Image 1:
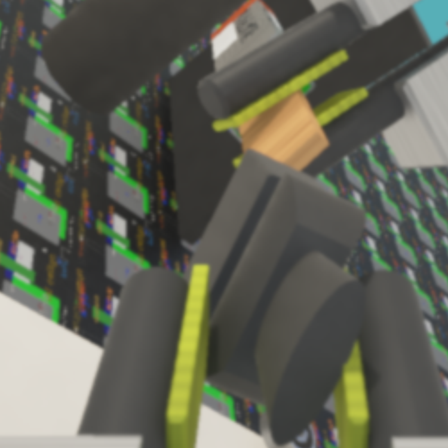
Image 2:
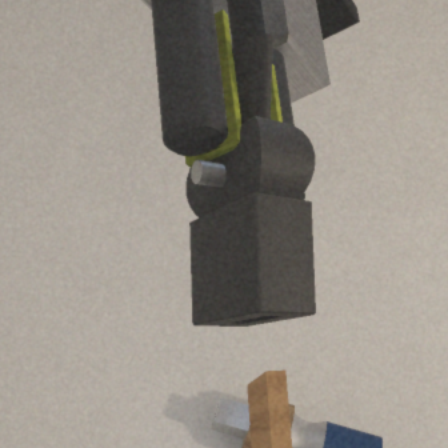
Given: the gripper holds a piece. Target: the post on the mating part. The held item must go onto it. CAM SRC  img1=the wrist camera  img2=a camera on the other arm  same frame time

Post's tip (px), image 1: [289, 167]
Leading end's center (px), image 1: [247, 232]
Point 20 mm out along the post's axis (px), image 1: [306, 216]
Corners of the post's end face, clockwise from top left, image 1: [250, 191], [316, 131], [329, 144], [263, 204]
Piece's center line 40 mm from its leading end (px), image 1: [310, 348]
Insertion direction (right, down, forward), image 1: [-0.11, -0.16, 0.98]
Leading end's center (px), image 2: [251, 320]
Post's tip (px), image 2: [265, 378]
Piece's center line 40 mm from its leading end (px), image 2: [243, 75]
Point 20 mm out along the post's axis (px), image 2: [254, 245]
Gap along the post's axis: 1.05 cm
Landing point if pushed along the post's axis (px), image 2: [256, 386]
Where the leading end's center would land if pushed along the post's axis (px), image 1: [243, 205]
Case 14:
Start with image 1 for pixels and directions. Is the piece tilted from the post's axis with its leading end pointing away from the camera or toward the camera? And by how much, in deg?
Away, 5°
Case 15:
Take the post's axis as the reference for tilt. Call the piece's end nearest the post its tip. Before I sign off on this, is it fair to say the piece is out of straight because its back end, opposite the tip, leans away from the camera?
No
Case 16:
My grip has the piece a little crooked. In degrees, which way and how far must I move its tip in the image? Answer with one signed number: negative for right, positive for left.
-6°
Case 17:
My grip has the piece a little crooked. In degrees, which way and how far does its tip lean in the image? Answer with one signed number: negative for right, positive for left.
6°
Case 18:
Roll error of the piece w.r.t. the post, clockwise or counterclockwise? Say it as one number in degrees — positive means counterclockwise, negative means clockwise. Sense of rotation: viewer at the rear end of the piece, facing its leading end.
+20
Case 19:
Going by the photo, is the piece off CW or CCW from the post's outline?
It's off 20° CCW.
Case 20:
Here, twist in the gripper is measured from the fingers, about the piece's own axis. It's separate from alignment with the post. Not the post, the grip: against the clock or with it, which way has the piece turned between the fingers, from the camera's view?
with
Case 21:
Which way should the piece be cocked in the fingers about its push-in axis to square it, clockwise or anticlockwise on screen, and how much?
anticlockwise, 26°
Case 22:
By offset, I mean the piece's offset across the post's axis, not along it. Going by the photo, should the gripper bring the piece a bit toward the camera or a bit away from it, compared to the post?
A bit toward the camera, 3.9 mm.
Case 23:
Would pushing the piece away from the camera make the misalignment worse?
Yes
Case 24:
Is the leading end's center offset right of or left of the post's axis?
Left
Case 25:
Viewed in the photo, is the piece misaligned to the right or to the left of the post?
Left
